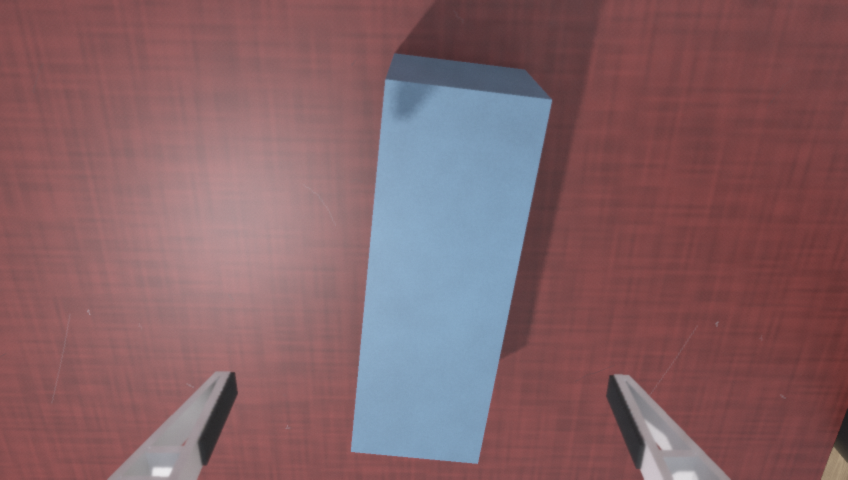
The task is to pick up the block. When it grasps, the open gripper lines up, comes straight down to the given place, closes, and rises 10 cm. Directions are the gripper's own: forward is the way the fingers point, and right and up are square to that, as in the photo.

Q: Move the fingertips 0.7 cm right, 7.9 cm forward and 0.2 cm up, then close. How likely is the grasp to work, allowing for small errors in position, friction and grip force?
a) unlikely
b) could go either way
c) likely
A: a

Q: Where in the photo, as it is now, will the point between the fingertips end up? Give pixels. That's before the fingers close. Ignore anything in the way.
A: (444, 232)

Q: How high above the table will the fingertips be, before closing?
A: 6.3 cm

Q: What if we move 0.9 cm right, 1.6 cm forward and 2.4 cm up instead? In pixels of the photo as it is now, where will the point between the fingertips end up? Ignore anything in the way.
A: (461, 253)

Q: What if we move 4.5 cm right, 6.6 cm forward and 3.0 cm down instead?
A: (556, 335)

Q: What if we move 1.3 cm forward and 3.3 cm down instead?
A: (421, 457)

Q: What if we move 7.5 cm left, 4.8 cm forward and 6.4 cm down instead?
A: (196, 449)

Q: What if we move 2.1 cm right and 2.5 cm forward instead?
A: (503, 323)

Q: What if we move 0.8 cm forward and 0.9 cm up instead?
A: (422, 330)

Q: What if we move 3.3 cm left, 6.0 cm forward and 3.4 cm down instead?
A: (322, 354)

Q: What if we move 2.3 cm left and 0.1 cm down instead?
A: (320, 388)
